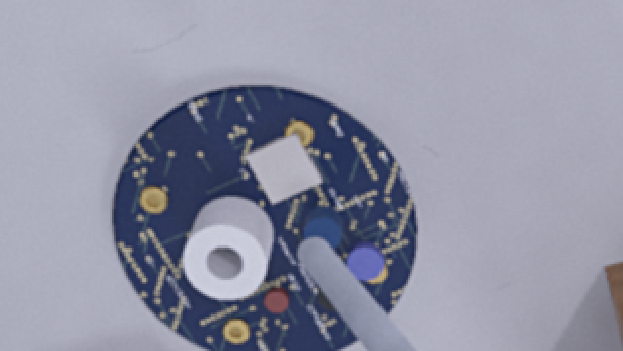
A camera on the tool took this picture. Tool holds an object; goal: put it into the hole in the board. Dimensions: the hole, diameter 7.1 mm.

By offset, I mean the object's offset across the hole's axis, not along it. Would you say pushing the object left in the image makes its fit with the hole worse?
No
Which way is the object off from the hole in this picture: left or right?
right
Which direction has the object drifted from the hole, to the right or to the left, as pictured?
It has drifted to the right.
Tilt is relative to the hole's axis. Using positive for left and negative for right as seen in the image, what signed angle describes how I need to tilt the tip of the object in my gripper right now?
-17°
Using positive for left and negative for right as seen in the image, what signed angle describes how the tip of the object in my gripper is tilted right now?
17°
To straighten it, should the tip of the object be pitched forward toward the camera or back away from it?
The tip should be pitched forward toward the camera.
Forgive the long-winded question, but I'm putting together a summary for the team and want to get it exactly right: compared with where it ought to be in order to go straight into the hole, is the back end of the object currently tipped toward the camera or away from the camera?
Toward
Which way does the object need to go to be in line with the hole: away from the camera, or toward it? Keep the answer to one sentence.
It needs to go away from the camera.
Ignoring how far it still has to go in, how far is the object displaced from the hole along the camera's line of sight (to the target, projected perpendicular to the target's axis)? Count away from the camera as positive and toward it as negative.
-10.1 mm
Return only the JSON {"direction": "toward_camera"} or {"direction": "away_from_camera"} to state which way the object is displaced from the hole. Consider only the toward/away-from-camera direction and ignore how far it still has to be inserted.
{"direction": "toward_camera"}
